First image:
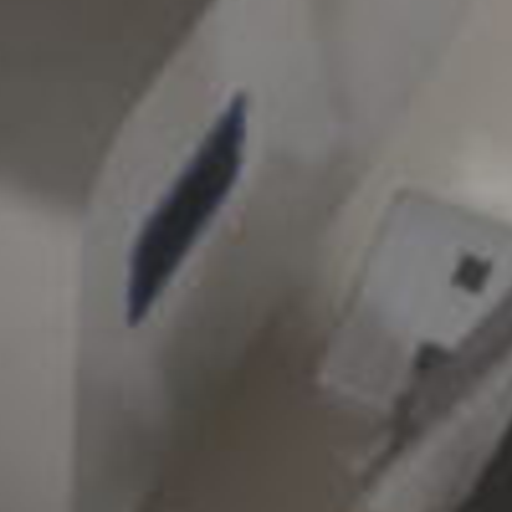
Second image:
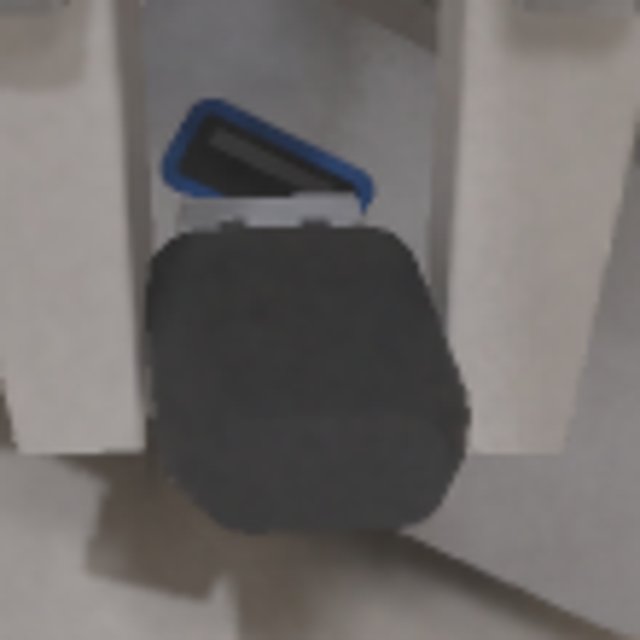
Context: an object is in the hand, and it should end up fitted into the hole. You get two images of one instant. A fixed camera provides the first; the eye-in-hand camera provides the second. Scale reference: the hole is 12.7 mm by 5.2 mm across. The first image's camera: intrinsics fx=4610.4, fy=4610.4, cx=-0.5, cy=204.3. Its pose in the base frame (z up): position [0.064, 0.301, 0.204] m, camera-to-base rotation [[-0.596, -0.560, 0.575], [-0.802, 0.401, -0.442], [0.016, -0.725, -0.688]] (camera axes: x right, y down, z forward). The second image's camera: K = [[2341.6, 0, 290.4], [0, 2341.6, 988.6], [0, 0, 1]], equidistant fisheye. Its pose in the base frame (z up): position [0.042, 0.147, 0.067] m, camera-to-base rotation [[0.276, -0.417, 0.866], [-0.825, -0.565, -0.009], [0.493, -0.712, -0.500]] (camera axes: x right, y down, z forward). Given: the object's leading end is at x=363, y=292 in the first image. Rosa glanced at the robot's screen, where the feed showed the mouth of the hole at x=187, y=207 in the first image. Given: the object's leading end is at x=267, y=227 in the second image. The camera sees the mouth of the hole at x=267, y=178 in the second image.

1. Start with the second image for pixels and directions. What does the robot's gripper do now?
Turn the object 30° clockwise, as seen from its tail end. Move the object 1 mm right and 1 mm farther from the camera. Then slide it straight in.

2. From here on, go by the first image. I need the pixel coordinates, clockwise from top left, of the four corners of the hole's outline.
x=238, y=105, x=233, y=173, x=136, y=312, x=139, y=244

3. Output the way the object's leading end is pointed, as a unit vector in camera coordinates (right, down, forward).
[-0.87, -0.35, 0.34]

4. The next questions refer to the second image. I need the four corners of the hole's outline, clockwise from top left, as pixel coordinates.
x=207, y=110, x=362, y=186, x=325, y=245, x=172, y=171

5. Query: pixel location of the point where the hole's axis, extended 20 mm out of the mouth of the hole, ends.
x=301, y=278

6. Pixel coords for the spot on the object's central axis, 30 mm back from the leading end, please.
x=307, y=401

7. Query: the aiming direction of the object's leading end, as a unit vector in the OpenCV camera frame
[-0.08, -0.61, 0.79]

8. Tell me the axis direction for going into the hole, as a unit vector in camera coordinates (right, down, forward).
[-0.12, -0.62, 0.77]

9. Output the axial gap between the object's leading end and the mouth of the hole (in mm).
11 mm

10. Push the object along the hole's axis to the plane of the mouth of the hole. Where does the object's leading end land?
x=249, y=173

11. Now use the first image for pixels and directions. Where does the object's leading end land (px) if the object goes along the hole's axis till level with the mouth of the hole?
x=177, y=225

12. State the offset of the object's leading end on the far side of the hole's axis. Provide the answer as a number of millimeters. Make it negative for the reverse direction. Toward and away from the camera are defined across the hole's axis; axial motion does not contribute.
-1

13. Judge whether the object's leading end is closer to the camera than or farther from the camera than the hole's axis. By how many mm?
Closer, 1 mm
